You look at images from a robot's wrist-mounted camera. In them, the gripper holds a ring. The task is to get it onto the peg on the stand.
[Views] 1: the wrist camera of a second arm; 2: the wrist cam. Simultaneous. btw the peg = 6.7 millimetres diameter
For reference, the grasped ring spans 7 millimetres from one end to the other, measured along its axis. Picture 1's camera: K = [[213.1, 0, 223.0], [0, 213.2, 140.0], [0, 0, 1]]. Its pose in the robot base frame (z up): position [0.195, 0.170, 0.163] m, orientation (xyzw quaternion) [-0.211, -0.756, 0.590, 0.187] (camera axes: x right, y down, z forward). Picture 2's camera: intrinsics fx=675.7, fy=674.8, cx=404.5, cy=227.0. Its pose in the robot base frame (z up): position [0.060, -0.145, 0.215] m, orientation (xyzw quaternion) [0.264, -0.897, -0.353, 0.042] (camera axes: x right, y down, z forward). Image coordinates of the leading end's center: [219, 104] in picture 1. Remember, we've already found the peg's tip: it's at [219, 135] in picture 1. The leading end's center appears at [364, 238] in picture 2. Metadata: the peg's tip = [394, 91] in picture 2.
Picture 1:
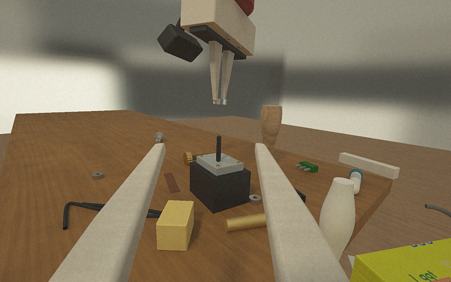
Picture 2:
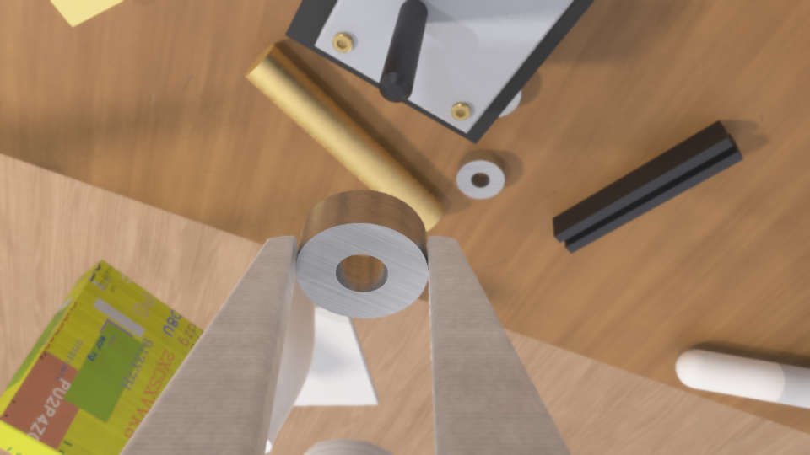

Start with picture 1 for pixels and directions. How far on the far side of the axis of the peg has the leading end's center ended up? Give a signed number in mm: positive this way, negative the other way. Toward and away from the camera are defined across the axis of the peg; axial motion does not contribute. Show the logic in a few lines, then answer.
Picture 1: leading end at [219, 104], peg at [219, 135]
Picture 2: leading end at [364, 238], peg at [394, 91]
Let g be the gap along the axis, d the offset away from picture 1's camera, and s the offset to the right in picture 1
s ≈ -0.1 mm
In picture 1 it looks 42.6 mm out along the axis: 0.98 g + 0.21 d = 42.6
In picture 2 it looks 0.8 mm across the axis (right is positive): 0.76 d + 0.65 s = 0.8
Solving: g = 43.2 mm, d = 1.1 mm
Answer: 1.1
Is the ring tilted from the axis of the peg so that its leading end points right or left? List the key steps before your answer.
Leading end at [219, 104]
10 mm back along its center line: [220, 97]
If it were straight, that would be at [220, 97]
The difference has a component of 0.3 px right
At about 0.73 px/mm, that's 0.3 / 0.73 = 0.4 mm
Its rear end leans asin(0.4 / 10) = 2° that way, so its leading end points left
Answer: Left
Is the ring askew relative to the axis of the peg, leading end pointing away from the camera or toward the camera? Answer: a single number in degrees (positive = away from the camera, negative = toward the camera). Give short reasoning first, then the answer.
If it were straight, the ring would be seen about 86° from end-on
It's seen about 92° from end-on
Its rear end leans 92 - 86 = 6° away from the camera, so its leading end points toward the camera
Answer: -6
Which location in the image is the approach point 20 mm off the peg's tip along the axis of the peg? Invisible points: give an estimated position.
[219, 121]
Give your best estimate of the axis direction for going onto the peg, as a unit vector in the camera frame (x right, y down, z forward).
[-0.03, 0.97, 0.23]
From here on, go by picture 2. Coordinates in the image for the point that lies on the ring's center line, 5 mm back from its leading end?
[362, 261]
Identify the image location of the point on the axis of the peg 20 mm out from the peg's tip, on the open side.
[380, 150]
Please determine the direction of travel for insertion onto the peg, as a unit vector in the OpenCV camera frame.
[0.11, -0.65, 0.75]
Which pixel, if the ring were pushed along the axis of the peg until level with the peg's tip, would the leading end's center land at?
[399, 89]
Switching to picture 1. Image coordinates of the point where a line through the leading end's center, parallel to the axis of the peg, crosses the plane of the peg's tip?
[218, 135]
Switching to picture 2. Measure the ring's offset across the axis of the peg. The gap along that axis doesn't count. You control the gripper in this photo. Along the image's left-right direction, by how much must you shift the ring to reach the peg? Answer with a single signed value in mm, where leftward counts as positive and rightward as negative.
+0.8 mm
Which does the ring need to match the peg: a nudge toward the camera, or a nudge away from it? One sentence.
It needs a nudge away from the camera.
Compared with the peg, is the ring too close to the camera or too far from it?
Too close
